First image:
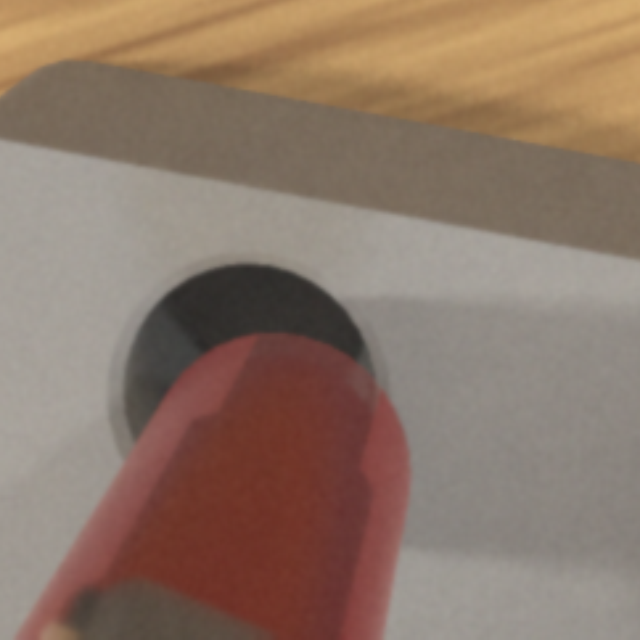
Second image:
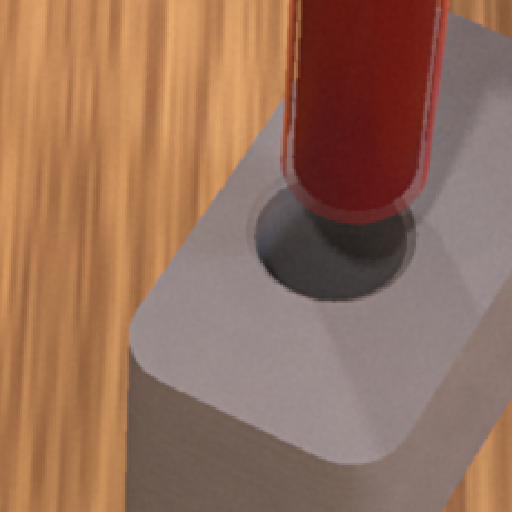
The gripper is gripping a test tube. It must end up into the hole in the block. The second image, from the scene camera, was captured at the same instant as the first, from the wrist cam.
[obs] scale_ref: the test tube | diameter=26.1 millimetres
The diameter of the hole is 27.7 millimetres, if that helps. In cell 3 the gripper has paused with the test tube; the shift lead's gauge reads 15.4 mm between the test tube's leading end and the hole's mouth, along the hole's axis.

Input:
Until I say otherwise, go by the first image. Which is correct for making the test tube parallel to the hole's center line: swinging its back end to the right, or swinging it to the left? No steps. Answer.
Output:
Right

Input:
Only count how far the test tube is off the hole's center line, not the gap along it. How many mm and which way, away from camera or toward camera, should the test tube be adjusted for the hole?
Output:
1 mm toward the camera.

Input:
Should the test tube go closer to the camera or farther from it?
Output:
Closer
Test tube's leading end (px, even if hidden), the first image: (280, 464)
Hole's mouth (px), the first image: (248, 396)
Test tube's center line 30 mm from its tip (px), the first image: (232, 585)
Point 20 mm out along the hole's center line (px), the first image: (231, 460)
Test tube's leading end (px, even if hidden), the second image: (354, 164)
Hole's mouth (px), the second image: (331, 233)
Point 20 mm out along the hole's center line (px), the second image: (339, 164)
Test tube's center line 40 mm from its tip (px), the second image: (366, 27)
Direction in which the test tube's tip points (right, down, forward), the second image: [0.03, 0.44, 0.90]
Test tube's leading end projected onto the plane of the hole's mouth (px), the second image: (348, 216)
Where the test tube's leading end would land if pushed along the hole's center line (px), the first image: (289, 414)

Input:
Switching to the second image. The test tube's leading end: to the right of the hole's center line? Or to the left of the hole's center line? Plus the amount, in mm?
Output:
Right, 3 mm

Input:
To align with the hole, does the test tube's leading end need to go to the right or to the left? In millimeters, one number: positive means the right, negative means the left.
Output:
-3
